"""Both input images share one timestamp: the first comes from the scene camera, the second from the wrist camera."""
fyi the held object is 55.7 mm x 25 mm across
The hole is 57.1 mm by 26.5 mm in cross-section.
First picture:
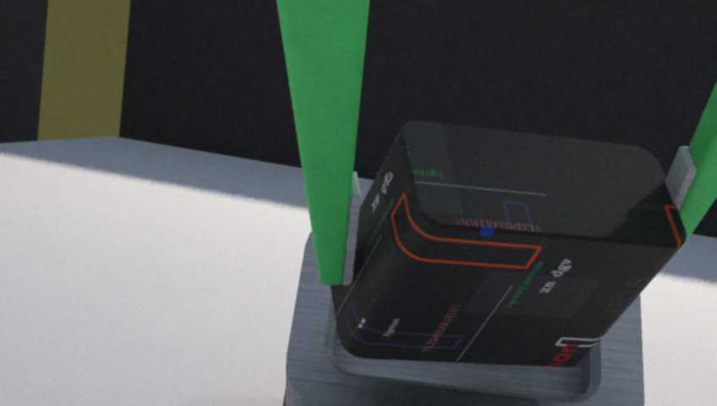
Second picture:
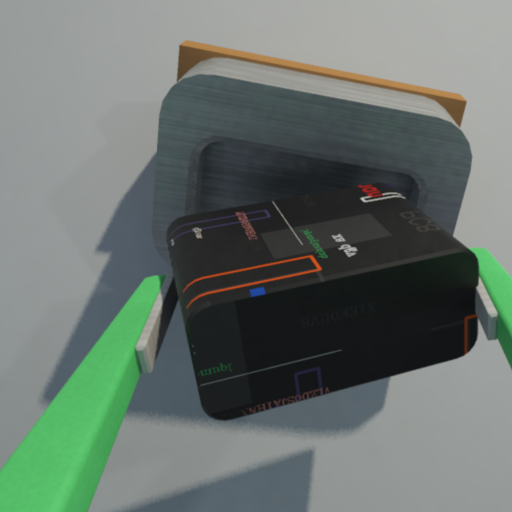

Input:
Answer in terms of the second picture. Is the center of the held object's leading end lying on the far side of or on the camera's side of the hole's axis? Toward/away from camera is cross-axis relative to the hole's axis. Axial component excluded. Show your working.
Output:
The second picture: leading end at (290, 246), hole at (307, 208)
The first picture: leading end at (456, 313), hole at (464, 330)
Let g be the gap along the axis, d the offset away from the second picture's camera, and s the offset to the right in the second picture
s ≈ -3.5 mm
In the second picture it looks 9.3 mm out along the axis: 0.36 g + 0.93 d + 0.03 s = 9.3
In the first picture it looks 3.0 mm out along the axis: 0.53 g - 0.82 d + 0.19 s = 3.0
Solving: g = 14.1 mm, d = 4.7 mm
=> far side
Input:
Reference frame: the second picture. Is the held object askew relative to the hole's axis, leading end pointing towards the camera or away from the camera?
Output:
away
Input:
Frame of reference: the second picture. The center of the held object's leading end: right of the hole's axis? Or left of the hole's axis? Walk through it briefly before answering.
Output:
Leading end at (290, 246), hole at (307, 208)
Gap along the axis ≈ 14.0 mm
Pushed straight in, it lands at (292, 224)
Its miss has a component of 13.7 px left
Scale that way ≈ 3.86 px/mm
Offset = 13.7 / 3.86 = 3.5 mm
=> left
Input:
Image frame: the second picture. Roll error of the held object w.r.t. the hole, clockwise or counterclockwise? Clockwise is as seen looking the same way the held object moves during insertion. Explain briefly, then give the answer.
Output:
Across its leading end, its midline runs from (175, 268) to (394, 225)
Matched to the hole, that would run from (173, 240) to (392, 250)
So it's rolled about 15° counterclockwise
=> counterclockwise
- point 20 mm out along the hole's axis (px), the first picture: (475, 280)
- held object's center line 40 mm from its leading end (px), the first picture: (536, 197)
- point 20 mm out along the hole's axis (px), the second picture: (305, 239)
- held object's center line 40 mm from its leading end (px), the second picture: (339, 322)
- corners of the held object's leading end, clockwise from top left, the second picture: (165, 220), (392, 181), (396, 267), (184, 313)
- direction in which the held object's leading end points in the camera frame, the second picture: [-0.36, -0.39, 0.85]
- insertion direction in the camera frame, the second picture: [-0.09, -0.43, 0.90]
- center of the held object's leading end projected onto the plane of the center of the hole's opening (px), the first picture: (449, 347)
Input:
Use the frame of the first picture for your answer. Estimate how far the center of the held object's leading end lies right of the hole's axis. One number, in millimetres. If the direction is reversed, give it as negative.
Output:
-2.4
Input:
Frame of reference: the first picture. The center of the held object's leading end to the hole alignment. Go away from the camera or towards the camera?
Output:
away
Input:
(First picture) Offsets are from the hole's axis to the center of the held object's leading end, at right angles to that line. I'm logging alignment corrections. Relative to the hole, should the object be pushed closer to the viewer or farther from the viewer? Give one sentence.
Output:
It should be pushed farther from the viewer.
